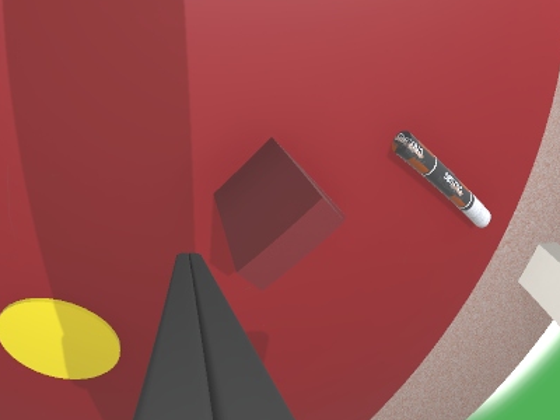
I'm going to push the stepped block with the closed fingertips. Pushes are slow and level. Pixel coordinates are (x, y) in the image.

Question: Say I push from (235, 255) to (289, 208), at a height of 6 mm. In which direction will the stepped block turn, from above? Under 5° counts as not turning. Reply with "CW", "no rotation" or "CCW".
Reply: CCW
